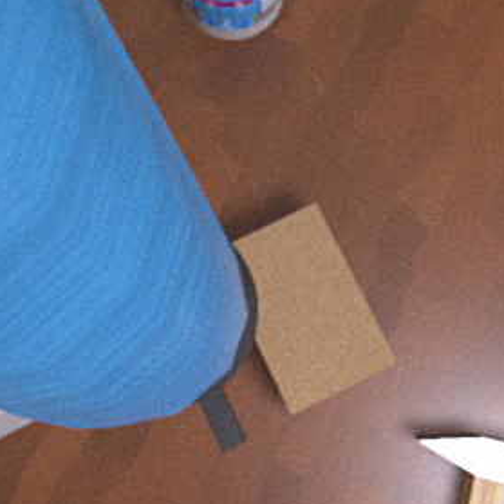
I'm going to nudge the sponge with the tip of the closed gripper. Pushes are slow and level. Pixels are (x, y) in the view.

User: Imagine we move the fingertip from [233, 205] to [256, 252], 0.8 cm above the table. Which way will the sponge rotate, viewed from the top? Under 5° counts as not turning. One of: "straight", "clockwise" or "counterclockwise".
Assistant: straight
